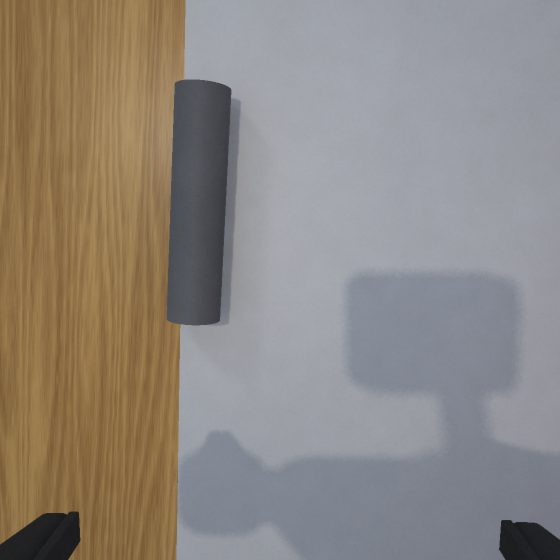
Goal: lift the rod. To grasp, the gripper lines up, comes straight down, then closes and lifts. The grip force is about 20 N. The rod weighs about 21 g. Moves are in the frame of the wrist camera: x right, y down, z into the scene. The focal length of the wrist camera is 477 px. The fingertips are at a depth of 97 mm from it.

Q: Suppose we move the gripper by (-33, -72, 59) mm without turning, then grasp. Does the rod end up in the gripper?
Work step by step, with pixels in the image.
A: Open fingertips: (54, 214) and (313, 216)
Their height above the table: 24 mm
Way in: clear.
Between the pads: nothing. They close 4 mm short of it.
Answer: No

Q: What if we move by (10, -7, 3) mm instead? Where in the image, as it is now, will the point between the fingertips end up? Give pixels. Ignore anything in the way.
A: (337, 491)

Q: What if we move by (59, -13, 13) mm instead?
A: (545, 443)

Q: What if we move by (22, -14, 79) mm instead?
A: (343, 379)

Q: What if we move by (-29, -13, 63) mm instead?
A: (197, 393)
